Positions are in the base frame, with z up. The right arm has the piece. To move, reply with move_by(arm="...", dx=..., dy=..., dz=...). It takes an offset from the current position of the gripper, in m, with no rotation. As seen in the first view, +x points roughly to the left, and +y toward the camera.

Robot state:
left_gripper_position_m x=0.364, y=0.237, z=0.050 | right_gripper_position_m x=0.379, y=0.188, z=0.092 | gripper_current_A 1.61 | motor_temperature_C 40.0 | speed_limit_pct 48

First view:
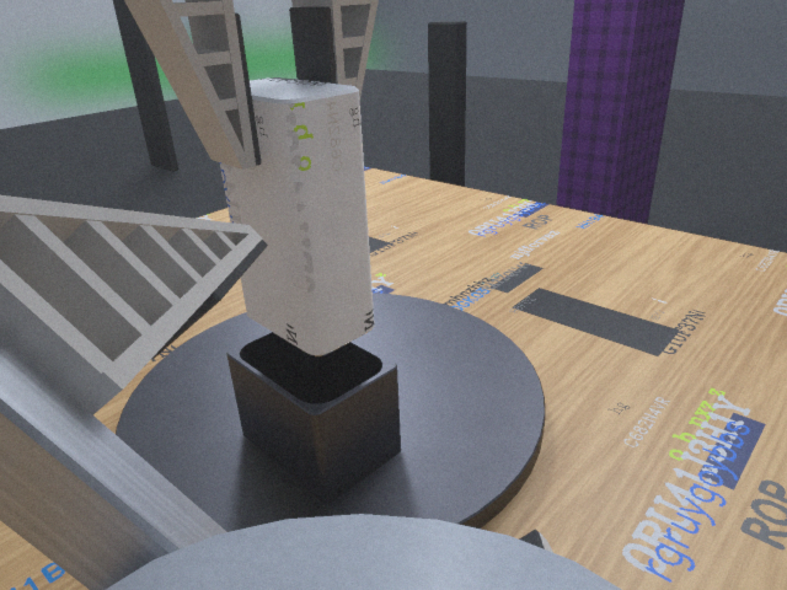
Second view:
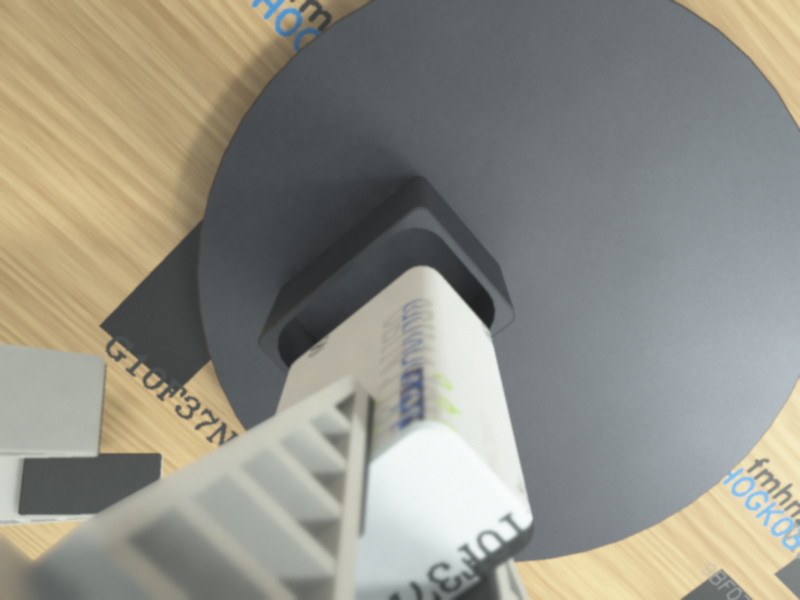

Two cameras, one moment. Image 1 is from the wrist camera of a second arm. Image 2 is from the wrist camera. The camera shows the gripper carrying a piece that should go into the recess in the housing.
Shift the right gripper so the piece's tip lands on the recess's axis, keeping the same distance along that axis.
move_by(arm="right", dx=0.001, dy=0.001, dz=0.000)
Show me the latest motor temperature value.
40.0 C
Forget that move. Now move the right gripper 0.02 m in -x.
move_by(arm="right", dx=-0.020, dy=0.000, dz=0.000)
